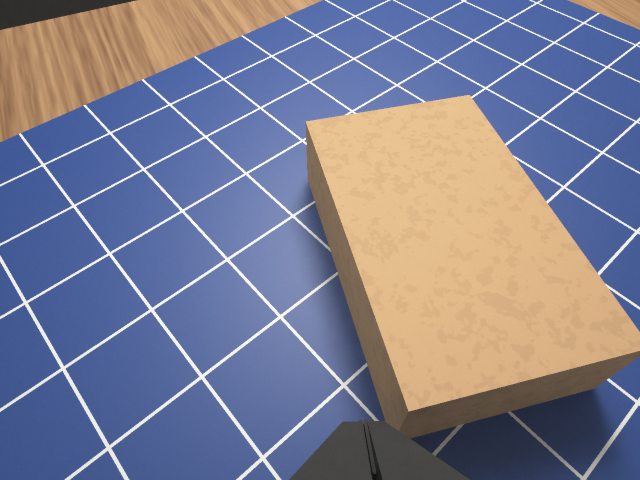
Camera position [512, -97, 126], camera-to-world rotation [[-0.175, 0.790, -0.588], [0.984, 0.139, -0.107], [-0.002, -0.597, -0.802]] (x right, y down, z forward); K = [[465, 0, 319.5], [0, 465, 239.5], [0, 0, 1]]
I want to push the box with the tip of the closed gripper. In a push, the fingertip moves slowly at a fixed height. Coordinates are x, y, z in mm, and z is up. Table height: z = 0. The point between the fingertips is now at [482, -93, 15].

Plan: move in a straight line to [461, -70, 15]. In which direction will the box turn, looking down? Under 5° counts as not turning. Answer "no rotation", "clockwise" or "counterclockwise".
counterclockwise
